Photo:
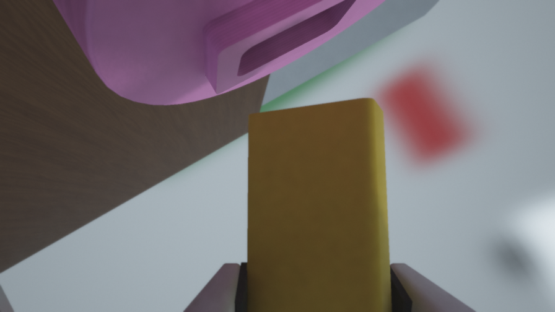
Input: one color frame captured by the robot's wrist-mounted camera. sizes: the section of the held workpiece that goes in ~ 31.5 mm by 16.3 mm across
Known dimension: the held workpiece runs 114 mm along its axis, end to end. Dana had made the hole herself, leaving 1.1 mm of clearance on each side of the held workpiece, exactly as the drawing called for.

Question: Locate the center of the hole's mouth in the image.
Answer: (295,38)
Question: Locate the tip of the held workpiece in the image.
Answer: (314,114)
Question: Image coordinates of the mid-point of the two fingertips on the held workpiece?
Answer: (313,287)
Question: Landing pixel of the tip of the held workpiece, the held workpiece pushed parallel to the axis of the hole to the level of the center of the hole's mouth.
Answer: (275,47)
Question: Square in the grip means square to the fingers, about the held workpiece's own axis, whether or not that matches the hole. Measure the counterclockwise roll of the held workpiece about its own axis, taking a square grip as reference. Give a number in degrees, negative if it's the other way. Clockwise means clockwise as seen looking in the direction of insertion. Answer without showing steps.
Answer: 29
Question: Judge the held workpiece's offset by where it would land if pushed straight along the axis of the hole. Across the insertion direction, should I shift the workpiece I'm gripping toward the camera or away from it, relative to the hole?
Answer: I should shift it away from the camera.
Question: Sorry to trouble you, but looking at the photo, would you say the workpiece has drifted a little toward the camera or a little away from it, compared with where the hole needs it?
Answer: toward
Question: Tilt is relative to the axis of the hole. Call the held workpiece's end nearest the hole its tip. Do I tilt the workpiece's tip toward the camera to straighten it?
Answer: Yes.
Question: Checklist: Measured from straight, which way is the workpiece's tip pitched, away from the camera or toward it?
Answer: The tip is pitched 16° away from the camera.
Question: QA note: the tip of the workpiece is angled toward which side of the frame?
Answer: Right
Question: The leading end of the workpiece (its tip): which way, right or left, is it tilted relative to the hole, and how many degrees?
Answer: Right, 28°
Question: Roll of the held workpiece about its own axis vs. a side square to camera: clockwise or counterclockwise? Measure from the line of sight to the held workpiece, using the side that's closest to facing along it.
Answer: Counterclockwise
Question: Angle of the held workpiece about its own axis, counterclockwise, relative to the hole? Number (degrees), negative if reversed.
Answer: 39
